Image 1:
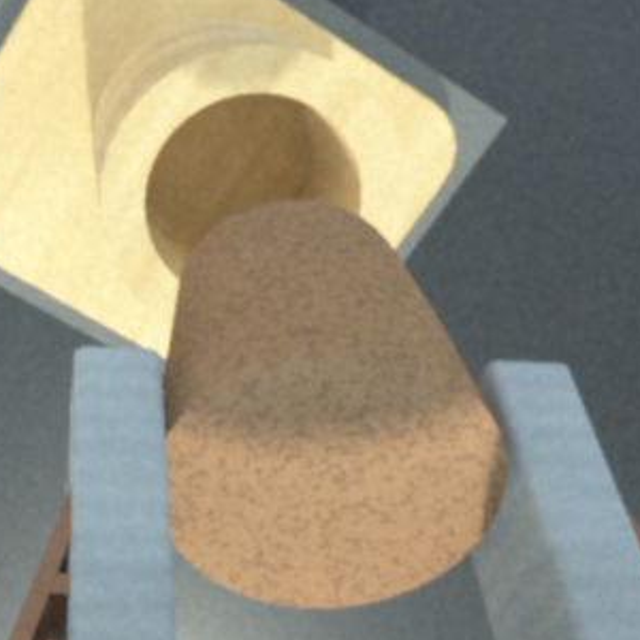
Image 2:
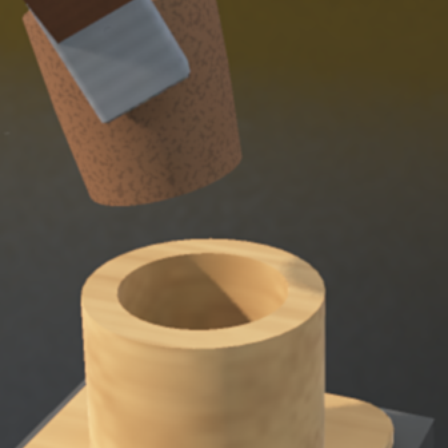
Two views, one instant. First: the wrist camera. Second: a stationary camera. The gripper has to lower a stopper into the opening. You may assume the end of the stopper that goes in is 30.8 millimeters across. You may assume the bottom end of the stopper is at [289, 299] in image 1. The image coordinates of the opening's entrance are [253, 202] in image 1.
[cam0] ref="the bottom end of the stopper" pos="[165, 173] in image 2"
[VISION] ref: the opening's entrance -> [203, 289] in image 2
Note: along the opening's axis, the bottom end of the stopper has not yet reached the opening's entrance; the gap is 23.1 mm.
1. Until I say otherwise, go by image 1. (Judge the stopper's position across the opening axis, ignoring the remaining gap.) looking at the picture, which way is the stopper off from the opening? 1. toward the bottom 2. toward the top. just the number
1
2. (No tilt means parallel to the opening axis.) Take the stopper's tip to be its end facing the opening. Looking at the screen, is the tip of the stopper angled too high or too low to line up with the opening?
Too high
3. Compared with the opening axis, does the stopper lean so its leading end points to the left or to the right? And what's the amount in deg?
right, 5°
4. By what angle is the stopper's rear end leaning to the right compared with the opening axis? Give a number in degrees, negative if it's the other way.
-5
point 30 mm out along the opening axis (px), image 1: [299, 270]
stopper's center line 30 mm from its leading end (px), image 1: [323, 467]
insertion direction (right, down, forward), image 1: [-0.04, -0.31, 0.95]
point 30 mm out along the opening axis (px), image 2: [198, 133]
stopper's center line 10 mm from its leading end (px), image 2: [151, 120]
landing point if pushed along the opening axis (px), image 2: [170, 293]
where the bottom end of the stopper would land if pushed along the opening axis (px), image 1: [255, 242]
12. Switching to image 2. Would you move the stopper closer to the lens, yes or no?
No
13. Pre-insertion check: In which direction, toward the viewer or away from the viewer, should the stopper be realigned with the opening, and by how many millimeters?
Away from the viewer, 1 mm
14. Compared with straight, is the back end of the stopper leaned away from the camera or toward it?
Away from the camera
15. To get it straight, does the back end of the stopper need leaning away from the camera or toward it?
Toward the camera
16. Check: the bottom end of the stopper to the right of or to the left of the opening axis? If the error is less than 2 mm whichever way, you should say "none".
left
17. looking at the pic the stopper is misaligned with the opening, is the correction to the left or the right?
to the right
